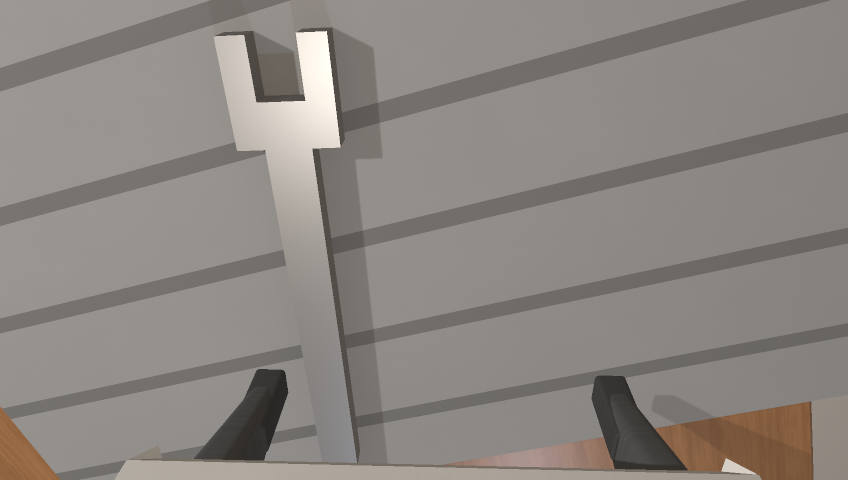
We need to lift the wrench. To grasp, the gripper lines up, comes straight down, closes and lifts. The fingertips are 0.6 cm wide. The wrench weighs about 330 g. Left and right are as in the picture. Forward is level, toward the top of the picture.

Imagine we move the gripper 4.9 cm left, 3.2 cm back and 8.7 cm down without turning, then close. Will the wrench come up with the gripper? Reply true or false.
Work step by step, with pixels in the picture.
Open fingertips: (232, 299) and (419, 302)
Their height above the table: 0.6 cm
Way in: clear.
The fingers overlap it by 0.5 cm from their tips.
Width at the pads: 1.7 cm
Once gripped, the pads press on it head-on.
Weight: about 330 g
Center of mass: (312, 271), 1.4 cm horizontally from the middle of where it's gripped
The pads can hold that.
Answer: true

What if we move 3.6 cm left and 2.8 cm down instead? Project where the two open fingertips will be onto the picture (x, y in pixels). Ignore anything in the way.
(195, 318) and (454, 322)

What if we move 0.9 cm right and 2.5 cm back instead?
(329, 448) and (614, 455)
